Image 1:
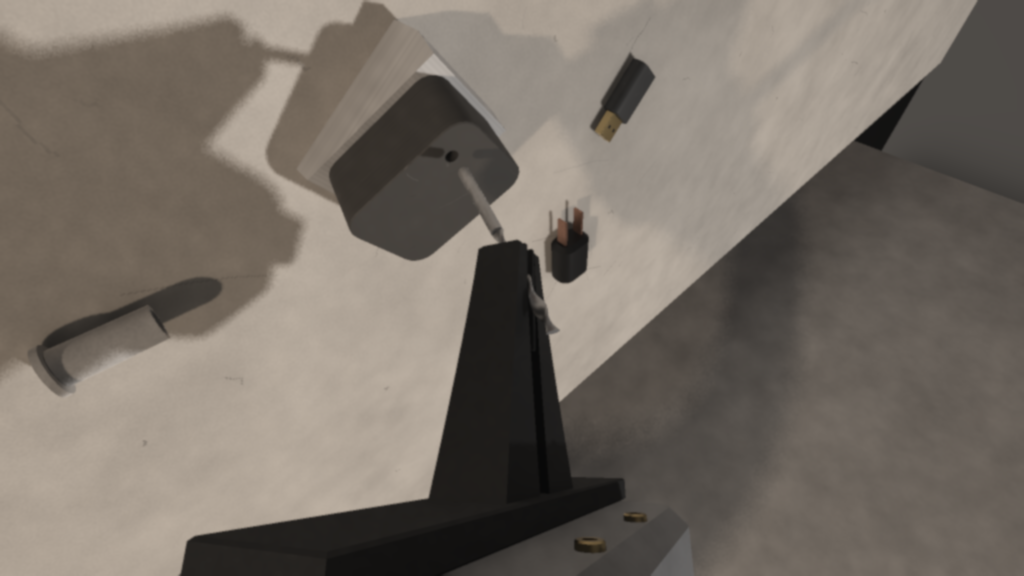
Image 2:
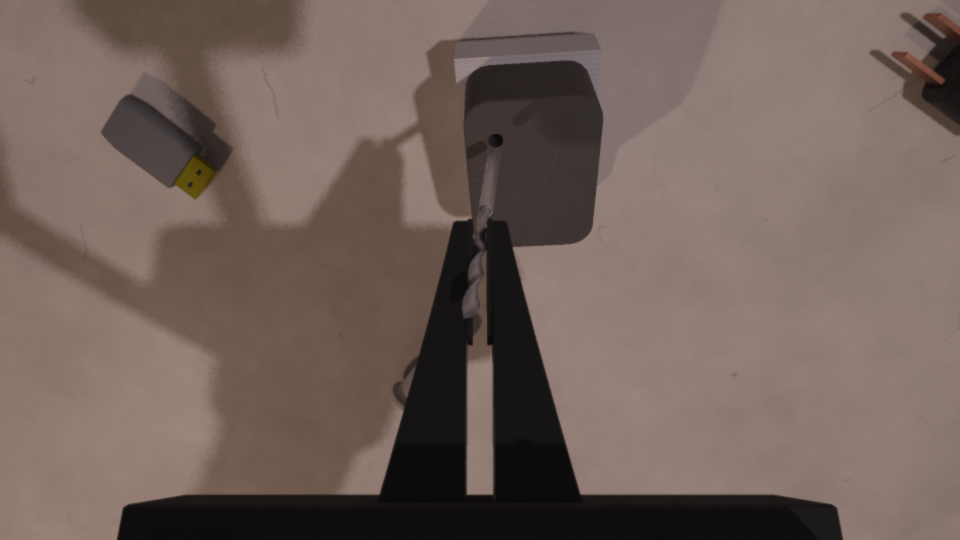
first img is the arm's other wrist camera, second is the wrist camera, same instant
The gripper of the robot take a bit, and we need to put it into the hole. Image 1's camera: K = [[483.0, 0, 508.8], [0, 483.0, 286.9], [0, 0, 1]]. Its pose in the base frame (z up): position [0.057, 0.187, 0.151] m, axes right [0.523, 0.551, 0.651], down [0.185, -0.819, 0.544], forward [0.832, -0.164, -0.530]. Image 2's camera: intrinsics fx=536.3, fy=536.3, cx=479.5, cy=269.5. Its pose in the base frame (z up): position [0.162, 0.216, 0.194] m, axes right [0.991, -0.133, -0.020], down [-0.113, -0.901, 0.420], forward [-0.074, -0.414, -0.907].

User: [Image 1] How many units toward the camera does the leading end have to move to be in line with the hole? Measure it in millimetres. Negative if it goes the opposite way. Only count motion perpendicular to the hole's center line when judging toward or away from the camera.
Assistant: -0.7
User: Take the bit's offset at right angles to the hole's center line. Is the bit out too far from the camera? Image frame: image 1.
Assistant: No
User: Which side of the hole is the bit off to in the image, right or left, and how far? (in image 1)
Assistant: Right, 0.6 mm
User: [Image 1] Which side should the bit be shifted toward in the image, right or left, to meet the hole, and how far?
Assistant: Left, 0.6 mm
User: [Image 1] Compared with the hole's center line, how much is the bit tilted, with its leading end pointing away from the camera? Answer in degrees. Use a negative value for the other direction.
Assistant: 5
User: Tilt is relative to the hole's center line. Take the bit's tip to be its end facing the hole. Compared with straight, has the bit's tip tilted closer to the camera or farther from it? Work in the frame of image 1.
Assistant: Farther from the camera.
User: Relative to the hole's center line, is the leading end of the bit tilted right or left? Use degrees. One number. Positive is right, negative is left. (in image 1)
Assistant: 1
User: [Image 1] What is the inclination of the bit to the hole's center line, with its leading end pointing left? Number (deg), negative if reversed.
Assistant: -1
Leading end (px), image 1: (463, 171)
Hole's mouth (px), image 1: (451, 156)
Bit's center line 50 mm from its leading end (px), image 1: (537, 304)
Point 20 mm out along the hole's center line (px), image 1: (479, 203)
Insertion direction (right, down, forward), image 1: [-0.44, -0.77, 0.47]
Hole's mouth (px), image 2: (495, 140)
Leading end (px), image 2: (494, 152)
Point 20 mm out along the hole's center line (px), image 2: (497, 180)
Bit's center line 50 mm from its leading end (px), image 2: (474, 284)
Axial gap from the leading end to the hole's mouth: 7.7 mm
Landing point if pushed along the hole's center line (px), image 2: (493, 138)
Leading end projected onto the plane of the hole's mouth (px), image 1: (452, 153)
